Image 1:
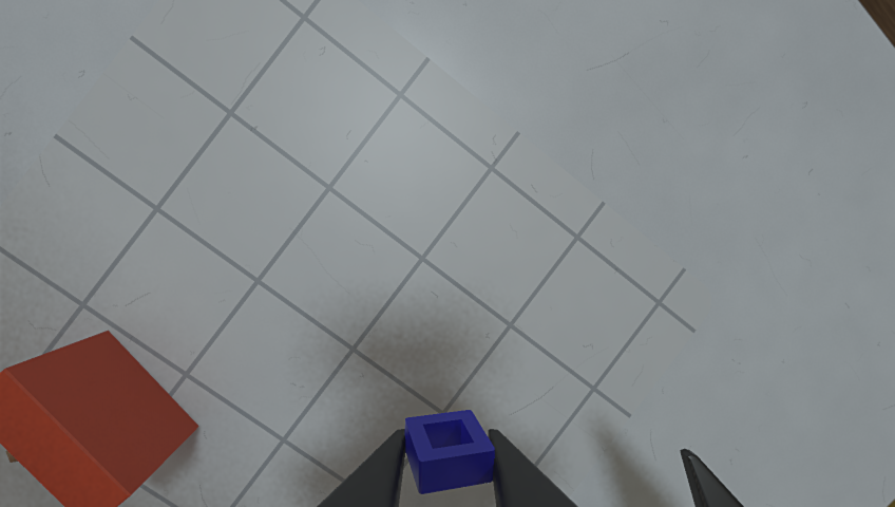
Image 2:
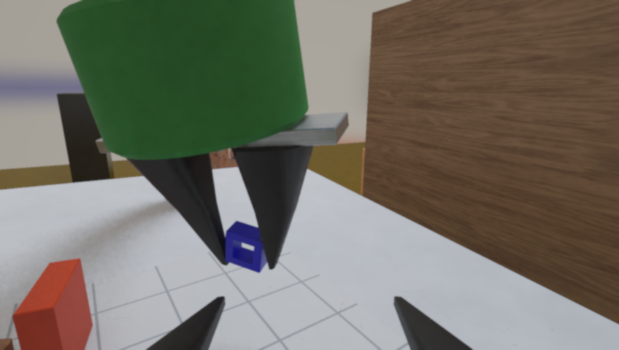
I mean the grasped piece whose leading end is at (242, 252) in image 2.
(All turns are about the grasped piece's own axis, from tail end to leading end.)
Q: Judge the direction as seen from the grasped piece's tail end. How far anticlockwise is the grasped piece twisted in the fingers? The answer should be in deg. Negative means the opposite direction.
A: 16

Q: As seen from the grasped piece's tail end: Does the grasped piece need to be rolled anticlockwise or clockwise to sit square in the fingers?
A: clockwise

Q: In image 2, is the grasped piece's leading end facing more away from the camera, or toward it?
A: toward

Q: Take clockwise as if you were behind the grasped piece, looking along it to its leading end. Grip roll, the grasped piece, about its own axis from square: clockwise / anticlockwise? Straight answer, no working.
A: anticlockwise

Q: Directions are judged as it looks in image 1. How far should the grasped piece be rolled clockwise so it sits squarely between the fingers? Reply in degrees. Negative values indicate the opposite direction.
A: 16
